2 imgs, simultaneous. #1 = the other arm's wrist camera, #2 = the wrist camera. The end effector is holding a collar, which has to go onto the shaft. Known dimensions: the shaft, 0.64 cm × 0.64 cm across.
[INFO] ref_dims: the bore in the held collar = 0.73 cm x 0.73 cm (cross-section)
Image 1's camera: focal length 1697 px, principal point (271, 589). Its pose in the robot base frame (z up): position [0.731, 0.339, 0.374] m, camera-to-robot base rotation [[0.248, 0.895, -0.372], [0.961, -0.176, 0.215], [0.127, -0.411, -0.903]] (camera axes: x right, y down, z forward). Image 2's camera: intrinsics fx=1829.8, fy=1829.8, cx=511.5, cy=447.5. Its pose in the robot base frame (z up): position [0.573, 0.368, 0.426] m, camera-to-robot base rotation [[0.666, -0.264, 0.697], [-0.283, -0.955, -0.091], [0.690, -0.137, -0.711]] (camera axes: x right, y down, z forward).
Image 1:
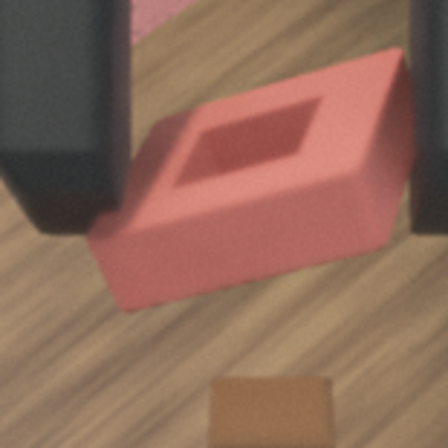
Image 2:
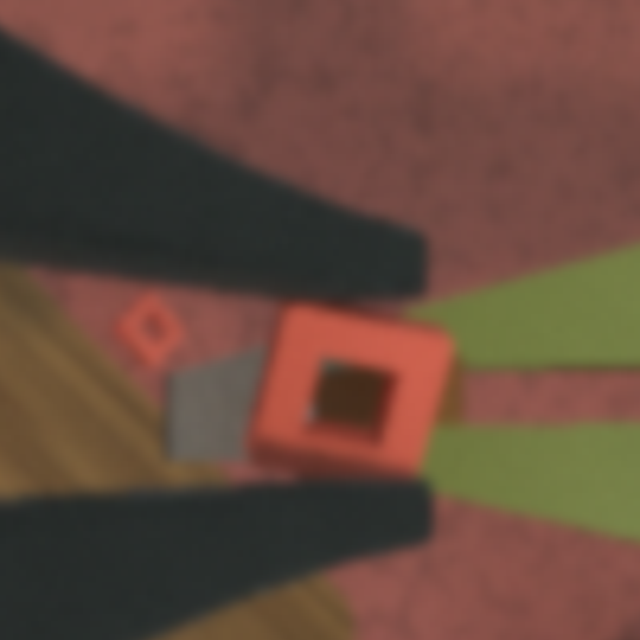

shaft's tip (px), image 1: (271, 405)
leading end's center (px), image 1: (277, 215)
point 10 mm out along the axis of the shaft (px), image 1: (271, 229)
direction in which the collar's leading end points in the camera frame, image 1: [0.36, 0.76, 0.54]
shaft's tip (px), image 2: (433, 390)
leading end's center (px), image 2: (343, 386)
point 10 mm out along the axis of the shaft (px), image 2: (463, 387)
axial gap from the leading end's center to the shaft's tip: 5.7 mm
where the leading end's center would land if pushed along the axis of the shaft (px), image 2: (330, 388)
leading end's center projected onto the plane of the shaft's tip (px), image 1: (277, 307)

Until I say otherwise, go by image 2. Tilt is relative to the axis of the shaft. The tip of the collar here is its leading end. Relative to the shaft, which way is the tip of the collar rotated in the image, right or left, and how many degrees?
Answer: Right, 3 degrees

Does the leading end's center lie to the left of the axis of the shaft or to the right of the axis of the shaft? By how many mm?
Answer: left, 10.0 mm

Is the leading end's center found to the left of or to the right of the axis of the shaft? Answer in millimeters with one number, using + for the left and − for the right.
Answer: 10.0

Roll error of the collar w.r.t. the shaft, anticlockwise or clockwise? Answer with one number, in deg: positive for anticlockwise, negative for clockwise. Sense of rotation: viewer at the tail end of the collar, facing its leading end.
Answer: -12

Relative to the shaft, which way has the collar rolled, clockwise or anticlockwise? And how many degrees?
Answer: clockwise, 12°

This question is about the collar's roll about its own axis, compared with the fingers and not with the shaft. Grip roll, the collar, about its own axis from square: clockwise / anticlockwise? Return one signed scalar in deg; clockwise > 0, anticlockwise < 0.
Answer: 12

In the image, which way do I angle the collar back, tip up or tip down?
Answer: Tip down

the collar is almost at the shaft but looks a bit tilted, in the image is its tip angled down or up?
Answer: its tip is angled up.
